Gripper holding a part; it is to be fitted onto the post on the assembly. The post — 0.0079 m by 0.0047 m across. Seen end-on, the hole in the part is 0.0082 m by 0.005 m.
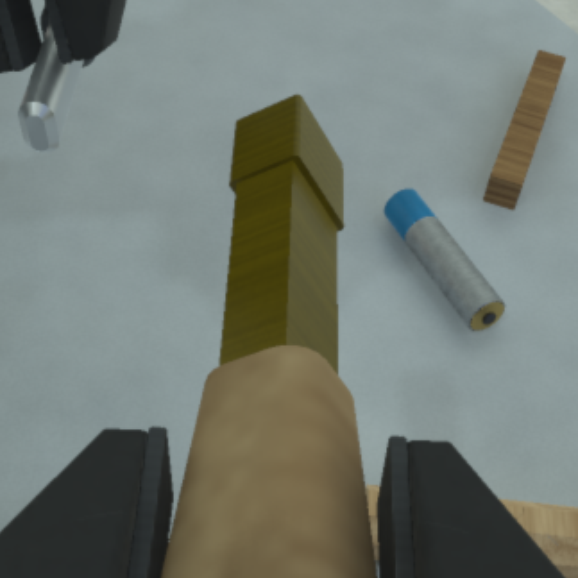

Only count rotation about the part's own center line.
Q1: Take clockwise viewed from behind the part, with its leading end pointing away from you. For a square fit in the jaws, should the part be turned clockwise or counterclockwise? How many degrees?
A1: clockwise, 30°
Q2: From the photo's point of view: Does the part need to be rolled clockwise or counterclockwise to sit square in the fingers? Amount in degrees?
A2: clockwise, 30°
